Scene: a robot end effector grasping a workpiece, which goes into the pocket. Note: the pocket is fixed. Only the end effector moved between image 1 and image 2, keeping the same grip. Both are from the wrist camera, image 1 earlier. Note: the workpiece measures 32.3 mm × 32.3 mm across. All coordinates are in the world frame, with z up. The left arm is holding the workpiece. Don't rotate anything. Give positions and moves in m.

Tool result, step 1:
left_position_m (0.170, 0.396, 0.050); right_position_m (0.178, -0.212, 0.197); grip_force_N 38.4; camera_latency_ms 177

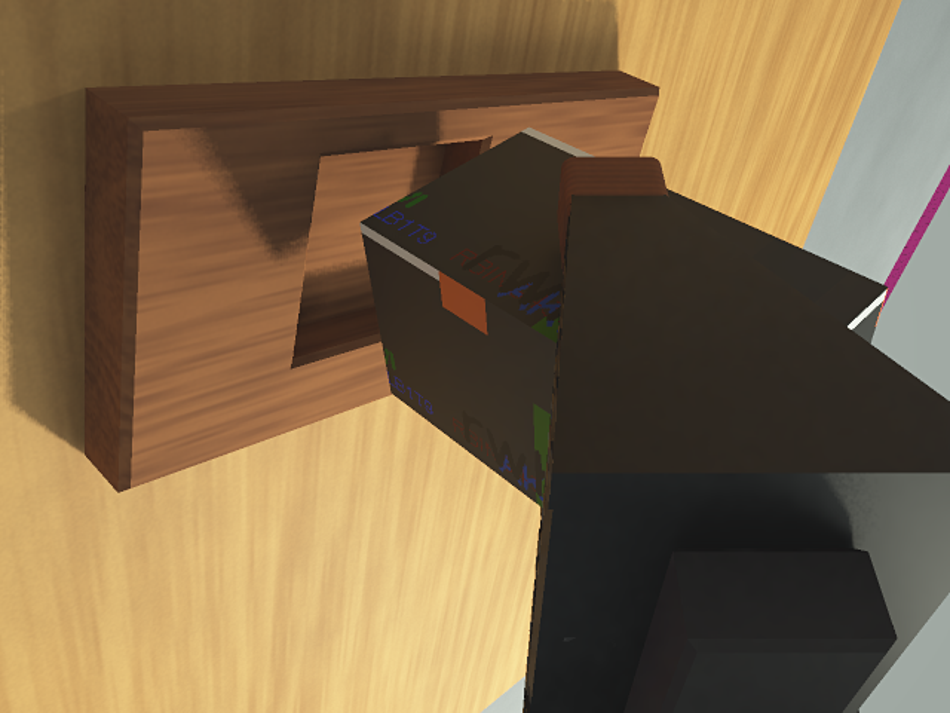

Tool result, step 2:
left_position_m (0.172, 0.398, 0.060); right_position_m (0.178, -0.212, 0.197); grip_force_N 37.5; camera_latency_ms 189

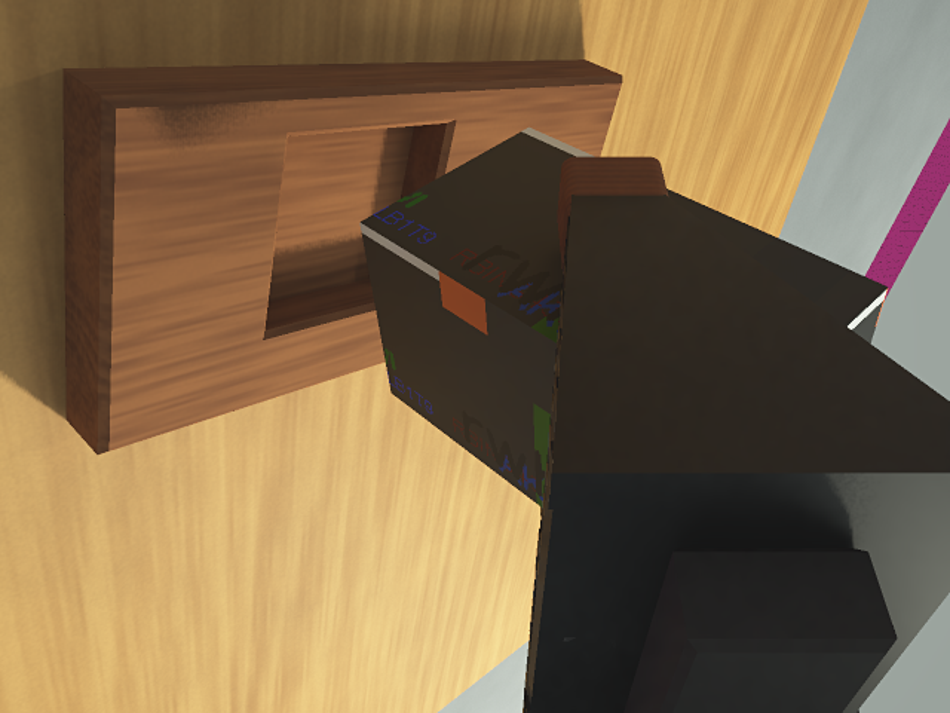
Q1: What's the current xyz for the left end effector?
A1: (0.172, 0.398, 0.060)
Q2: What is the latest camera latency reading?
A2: 189 ms
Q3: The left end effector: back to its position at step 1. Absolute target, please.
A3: (0.170, 0.396, 0.050)
